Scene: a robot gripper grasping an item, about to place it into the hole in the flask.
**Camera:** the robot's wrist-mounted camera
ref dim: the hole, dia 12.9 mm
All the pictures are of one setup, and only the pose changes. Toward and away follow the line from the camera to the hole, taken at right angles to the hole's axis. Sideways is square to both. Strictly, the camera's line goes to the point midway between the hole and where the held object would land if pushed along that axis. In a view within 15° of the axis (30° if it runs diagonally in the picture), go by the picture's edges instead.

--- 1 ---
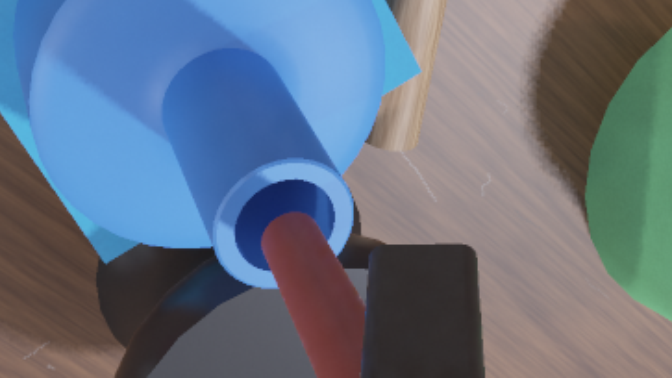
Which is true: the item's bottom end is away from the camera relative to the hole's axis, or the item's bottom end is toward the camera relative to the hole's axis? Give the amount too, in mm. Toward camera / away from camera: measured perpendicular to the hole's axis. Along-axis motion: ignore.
0.1 mm toward

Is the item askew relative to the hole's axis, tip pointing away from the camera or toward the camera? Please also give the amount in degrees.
0°

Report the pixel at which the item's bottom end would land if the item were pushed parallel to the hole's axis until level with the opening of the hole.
(283, 226)

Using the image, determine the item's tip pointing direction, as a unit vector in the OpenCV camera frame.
[-0.35, -0.30, 0.89]

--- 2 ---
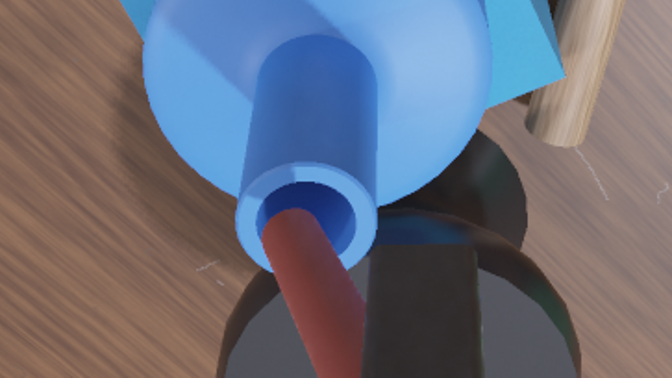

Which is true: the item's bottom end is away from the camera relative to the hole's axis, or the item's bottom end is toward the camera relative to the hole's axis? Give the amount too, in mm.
3.5 mm toward

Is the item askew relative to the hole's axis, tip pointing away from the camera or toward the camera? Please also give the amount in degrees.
5° away

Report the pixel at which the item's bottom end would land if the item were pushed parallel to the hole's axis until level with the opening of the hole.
(293, 200)

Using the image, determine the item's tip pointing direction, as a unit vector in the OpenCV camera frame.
[-0.35, -0.30, 0.89]

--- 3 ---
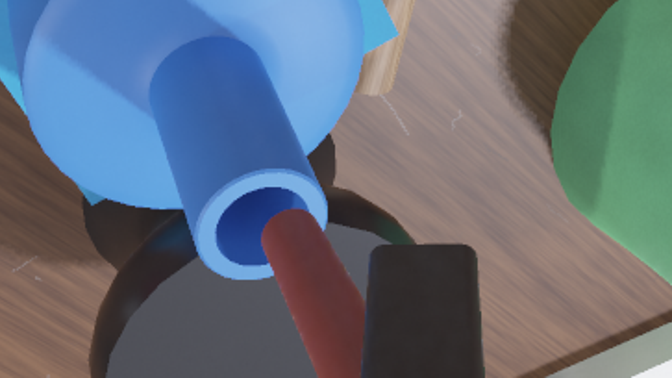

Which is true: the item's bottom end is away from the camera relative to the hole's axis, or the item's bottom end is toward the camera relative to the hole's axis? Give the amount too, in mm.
8.7 mm toward

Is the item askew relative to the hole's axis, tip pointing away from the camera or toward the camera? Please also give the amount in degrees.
7° away

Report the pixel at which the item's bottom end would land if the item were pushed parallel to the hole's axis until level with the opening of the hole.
(263, 170)

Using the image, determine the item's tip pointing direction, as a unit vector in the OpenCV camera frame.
[-0.35, -0.30, 0.89]

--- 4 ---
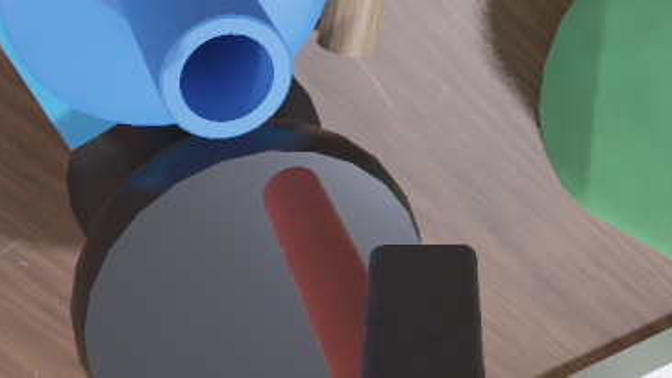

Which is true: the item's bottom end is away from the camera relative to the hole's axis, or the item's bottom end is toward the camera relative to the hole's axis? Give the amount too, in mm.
5.4 mm away

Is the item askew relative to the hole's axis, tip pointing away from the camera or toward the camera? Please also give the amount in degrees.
4° toward

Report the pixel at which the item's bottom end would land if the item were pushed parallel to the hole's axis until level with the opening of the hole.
(246, 107)

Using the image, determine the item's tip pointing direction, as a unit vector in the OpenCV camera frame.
[-0.34, -0.37, 0.86]

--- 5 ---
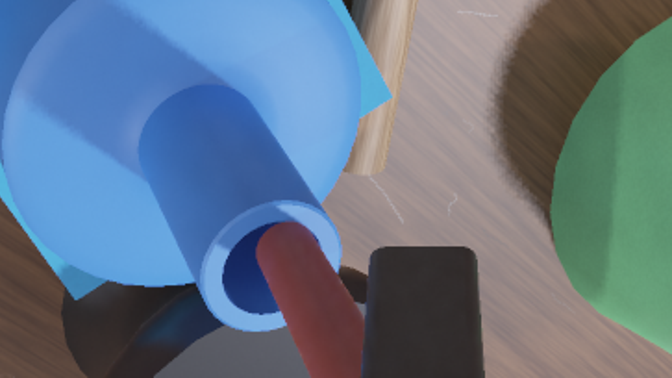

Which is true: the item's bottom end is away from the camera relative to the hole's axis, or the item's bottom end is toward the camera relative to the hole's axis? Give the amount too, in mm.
1.8 mm toward

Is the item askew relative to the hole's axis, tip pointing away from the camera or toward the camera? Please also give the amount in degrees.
2° away

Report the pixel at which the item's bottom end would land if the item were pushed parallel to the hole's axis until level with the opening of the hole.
(284, 247)

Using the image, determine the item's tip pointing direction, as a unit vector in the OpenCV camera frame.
[-0.36, -0.28, 0.89]
